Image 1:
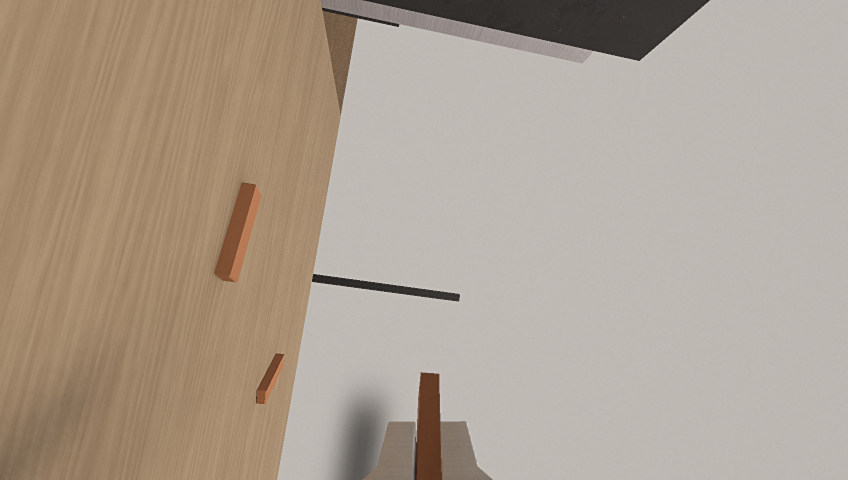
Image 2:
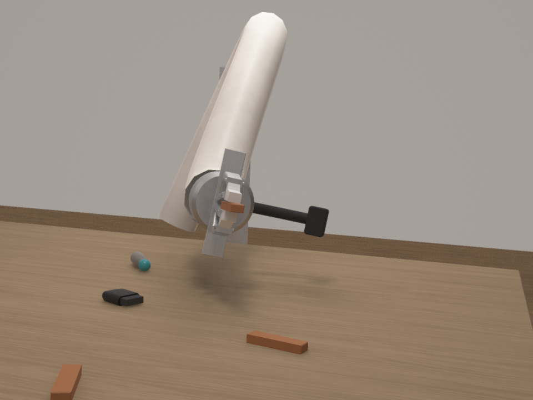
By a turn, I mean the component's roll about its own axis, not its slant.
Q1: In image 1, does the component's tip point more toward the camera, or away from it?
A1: away
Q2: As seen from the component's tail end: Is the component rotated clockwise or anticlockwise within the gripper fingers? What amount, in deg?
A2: clockwise, 6°
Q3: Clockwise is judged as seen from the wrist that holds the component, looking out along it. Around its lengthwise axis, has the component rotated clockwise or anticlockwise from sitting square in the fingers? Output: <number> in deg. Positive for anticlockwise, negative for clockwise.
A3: -6
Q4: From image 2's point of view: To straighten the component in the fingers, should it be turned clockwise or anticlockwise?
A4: clockwise
